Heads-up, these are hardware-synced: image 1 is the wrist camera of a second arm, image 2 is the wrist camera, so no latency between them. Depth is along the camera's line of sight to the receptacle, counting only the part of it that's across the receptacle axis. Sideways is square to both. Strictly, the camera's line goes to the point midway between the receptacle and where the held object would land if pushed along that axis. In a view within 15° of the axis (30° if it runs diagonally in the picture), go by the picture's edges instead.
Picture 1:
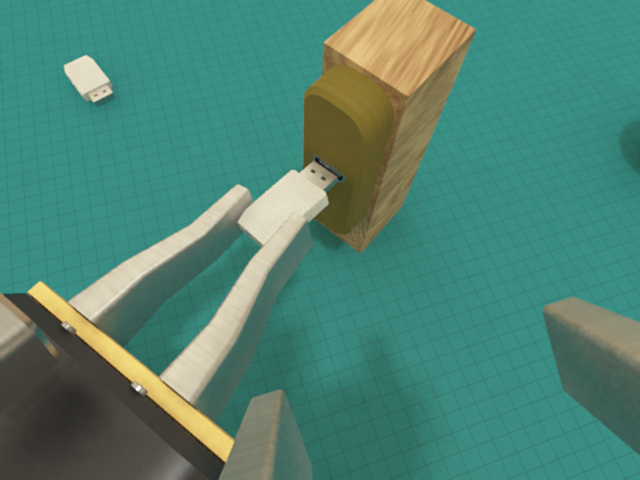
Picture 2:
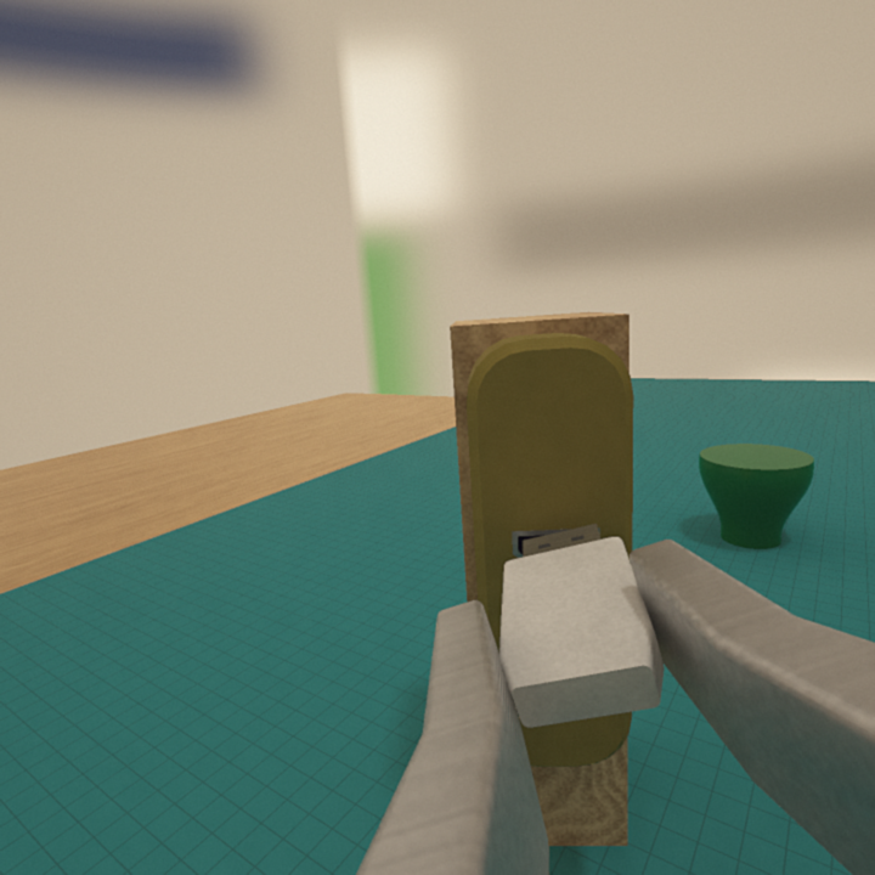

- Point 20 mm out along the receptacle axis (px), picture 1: [296, 201]
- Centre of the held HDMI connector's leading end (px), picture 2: [562, 541]
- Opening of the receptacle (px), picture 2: [556, 547]

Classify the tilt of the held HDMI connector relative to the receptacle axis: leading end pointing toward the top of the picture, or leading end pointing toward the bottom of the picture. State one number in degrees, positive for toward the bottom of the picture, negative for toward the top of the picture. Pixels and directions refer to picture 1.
2.8

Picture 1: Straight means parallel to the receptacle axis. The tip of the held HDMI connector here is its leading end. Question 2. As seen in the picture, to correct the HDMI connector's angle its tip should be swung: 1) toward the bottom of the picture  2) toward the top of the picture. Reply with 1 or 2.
2
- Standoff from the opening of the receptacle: 2.6 mm
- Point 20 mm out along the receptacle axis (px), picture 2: [573, 597]
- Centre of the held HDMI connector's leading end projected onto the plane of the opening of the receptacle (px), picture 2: [560, 536]

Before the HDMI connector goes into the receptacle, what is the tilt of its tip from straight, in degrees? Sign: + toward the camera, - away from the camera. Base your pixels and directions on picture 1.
+5.8°

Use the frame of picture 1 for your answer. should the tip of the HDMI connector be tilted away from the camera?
yes
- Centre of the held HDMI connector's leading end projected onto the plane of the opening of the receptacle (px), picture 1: [330, 168]
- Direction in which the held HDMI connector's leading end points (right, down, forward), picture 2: [0.14, -0.30, 0.94]

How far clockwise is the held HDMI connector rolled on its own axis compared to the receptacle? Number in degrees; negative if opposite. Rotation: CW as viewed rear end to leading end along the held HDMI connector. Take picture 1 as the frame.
-14.3

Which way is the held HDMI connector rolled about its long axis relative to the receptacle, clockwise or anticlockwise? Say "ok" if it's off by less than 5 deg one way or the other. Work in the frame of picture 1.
Anticlockwise
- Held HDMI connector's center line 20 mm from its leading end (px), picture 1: [291, 203]
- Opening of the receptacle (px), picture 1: [328, 169]
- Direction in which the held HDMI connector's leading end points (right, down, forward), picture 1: [0.71, -0.66, 0.25]

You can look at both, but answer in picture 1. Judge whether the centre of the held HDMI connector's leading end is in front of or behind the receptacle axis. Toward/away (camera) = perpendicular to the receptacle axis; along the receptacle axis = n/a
In front

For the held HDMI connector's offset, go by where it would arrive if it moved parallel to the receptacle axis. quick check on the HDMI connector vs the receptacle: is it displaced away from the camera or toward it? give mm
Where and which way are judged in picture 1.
toward the camera, 2.4 mm
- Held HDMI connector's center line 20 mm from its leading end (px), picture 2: [571, 602]
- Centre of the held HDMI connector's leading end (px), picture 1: [326, 171]

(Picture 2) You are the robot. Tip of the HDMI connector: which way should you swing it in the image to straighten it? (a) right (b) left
b

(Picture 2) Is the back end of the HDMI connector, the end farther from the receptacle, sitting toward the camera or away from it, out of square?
Away from it

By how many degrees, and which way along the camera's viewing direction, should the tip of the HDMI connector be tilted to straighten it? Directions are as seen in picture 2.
2.9° away from the camera
